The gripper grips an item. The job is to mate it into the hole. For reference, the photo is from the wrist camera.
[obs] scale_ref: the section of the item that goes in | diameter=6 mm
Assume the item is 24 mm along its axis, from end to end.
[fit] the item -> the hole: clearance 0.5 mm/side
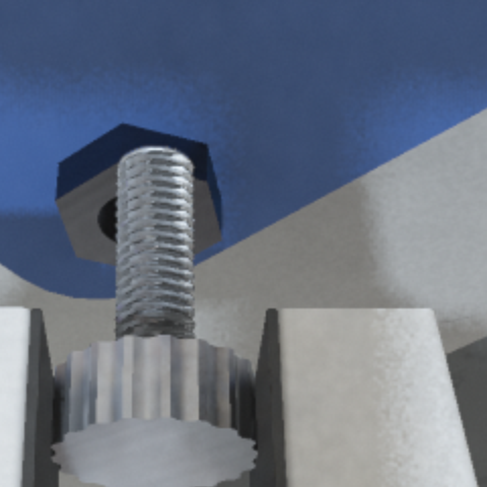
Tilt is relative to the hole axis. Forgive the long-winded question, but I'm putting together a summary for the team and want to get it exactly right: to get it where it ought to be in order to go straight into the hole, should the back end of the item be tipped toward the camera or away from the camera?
Toward
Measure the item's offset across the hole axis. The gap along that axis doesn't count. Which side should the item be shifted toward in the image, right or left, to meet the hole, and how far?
Left, 1 mm
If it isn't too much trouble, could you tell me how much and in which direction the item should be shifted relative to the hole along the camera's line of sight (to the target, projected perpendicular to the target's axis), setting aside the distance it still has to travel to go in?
8 mm away from the camera
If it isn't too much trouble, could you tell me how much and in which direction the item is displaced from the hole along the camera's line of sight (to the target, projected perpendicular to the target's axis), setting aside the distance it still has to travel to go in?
8 mm toward the camera
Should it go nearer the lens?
No
